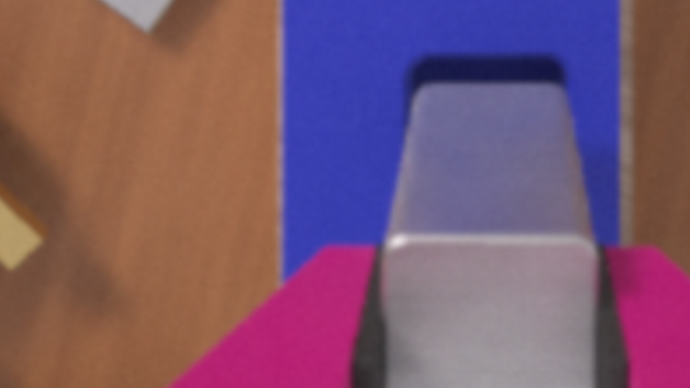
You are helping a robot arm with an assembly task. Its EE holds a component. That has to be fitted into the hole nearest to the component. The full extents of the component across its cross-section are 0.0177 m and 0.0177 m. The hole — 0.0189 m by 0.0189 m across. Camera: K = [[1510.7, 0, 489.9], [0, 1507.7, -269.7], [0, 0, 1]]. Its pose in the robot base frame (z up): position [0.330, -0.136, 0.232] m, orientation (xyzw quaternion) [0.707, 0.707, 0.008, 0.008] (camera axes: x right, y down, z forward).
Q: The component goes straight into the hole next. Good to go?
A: Yes. It's lined up and straight, so guide it straight in.
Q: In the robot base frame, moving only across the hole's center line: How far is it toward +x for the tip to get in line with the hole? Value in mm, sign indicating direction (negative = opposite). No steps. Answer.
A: 0
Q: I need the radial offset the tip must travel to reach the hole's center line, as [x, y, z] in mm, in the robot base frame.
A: [0.0, -0.3, 0.0]
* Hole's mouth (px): [489, 137]
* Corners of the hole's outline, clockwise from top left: [410, 59], [567, 59], [567, 215], [410, 215]
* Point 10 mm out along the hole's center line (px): [489, 163]
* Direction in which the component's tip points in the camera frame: [0.00, -0.02, 1.00]
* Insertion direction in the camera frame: [0.00, -0.02, 1.00]
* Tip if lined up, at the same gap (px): [489, 160]
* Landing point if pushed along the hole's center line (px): [491, 137]
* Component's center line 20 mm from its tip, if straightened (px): [491, 220]
